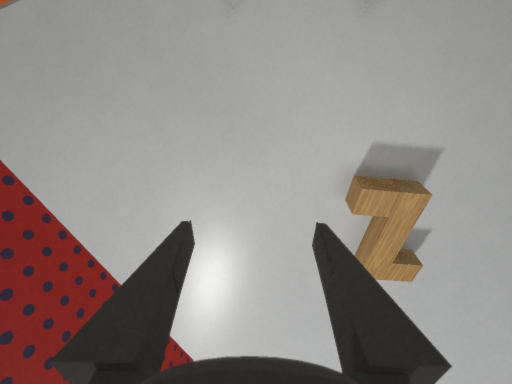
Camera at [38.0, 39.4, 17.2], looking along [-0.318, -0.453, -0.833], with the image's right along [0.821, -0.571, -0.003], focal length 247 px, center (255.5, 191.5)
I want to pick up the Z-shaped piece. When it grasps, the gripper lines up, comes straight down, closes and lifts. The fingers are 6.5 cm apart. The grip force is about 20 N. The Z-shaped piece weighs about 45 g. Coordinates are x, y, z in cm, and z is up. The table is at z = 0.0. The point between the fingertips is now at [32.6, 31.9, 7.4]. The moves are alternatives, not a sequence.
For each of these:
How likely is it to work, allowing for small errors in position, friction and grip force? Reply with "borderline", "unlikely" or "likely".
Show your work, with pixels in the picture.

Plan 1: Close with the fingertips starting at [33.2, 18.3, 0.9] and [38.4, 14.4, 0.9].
Open fingertips: [337, 269] and [402, 271]
Their height above the table: 0.9 cm
Way in: a finger hits the Z-shaped piece at [406, 281].
Answer: unlikely

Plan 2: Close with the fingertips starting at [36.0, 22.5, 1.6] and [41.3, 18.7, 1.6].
Open fingertips: [349, 237] and [424, 238]
Their height above the table: 1.6 cm
Way in: clear.
The fingers overlap it by 0.3 cm from their tips.
Width at the pads: 2.4 cm
Once gripped, the pads press on it head-on.
Weight: about 45 g
Center of mass: [385, 234], 0.2 cm horizontally from the middle of where it's gripped
The pads can hold that.
Answer: likely

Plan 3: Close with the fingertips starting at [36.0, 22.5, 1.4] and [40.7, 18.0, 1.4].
Open fingertips: [348, 235] and [418, 244]
Their height above the table: 1.4 cm
Way in: clear.
The fingers overlap it by 0.6 cm from their tips.
Width at the pads: 2.4 cm
Once gripped, the pads press on it head-on.
Weight: about 45 g
Center of mass: [385, 234], 0.3 cm horizontally from the middle of where it's gripped
The pads can hold that.
Answer: likely

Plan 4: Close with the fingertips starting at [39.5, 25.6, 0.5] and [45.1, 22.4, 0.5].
Open fingertips: [371, 186] and [455, 179]
Their height above the table: 0.5 cm
Way in: a finger hits the Z-shaped piece at [376, 204].
Answer: unlikely
